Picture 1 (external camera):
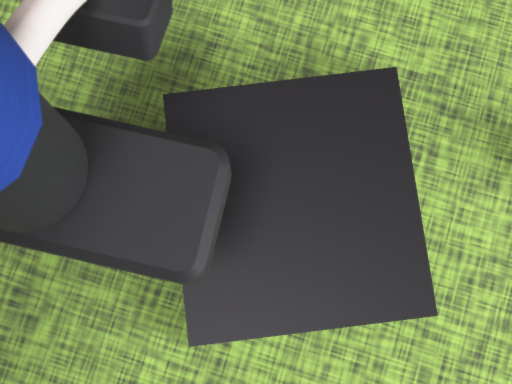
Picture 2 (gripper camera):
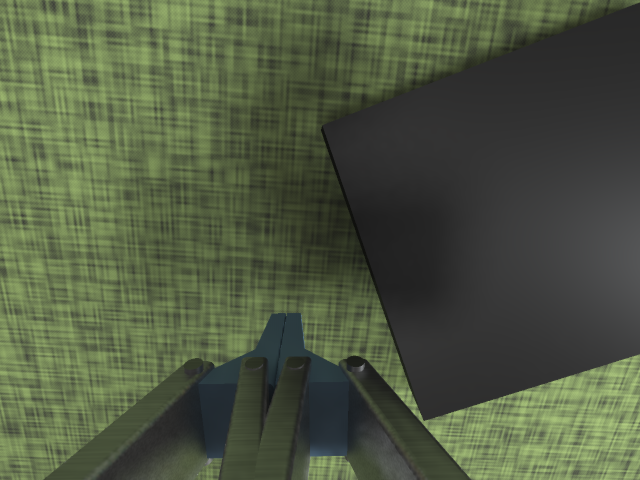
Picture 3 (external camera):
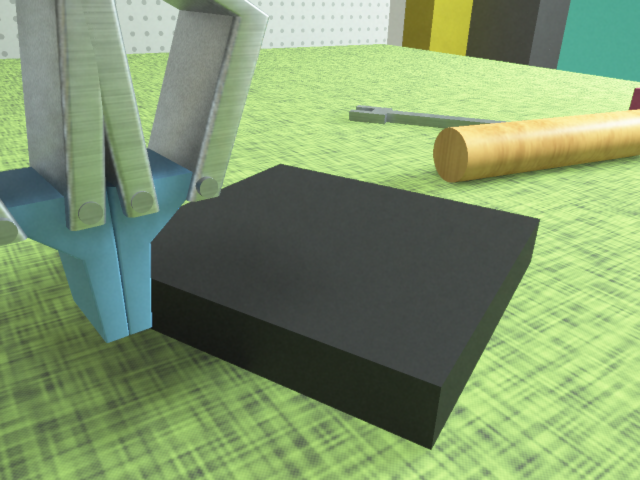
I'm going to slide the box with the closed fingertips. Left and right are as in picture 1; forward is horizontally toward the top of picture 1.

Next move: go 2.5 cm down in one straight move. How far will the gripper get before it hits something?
All the way
